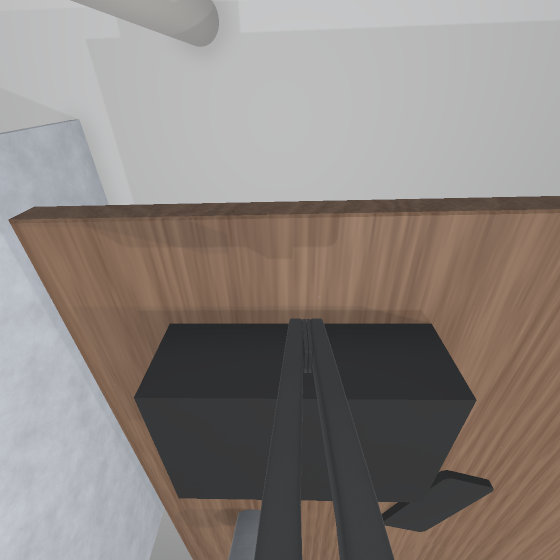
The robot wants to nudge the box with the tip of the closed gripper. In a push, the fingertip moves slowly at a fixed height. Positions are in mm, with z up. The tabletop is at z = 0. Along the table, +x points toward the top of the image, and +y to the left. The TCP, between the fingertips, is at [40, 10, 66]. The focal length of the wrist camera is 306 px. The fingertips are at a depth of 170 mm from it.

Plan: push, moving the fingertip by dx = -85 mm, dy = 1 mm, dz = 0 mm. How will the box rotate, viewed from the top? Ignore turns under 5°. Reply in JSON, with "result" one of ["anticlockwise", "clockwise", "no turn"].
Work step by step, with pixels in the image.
The push goes from [305, 328] to [298, 419].
In the image, it goes mostly down.
The center of mass is at [299, 415]. Projected to the push's height, it's at [300, 450].
The push's line passes through the center of mass.
Pushing down, through the center of mass, slides it with almost no turn.
Answer: {"result": "no turn"}

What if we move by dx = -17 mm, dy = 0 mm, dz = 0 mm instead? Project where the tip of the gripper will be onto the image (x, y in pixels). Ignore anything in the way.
[304, 350]

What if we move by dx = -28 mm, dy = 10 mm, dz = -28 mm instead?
[287, 331]

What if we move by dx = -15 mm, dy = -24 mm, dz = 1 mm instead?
[346, 350]

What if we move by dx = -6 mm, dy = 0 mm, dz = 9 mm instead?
[306, 348]
